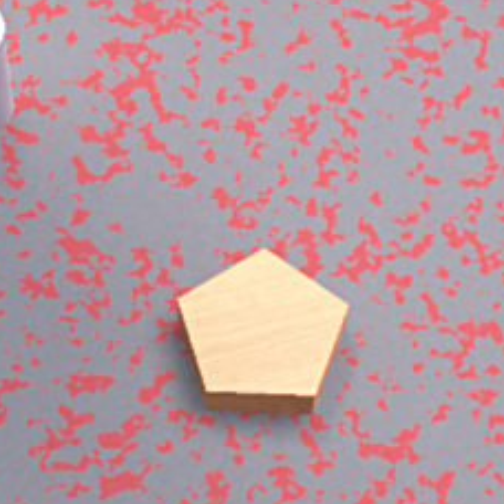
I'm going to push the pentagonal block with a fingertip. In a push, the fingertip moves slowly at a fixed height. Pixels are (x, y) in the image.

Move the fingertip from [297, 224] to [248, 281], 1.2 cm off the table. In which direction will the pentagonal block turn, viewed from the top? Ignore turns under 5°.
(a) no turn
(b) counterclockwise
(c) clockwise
b
